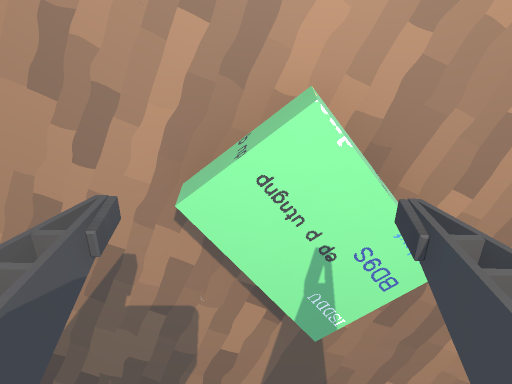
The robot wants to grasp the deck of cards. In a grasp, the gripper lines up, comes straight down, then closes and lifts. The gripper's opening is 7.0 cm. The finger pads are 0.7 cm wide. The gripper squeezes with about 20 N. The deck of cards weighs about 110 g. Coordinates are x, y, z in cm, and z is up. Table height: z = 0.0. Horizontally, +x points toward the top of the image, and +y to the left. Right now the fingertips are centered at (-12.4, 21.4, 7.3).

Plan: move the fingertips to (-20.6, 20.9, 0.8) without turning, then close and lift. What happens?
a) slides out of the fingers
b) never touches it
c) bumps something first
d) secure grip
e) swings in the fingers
c
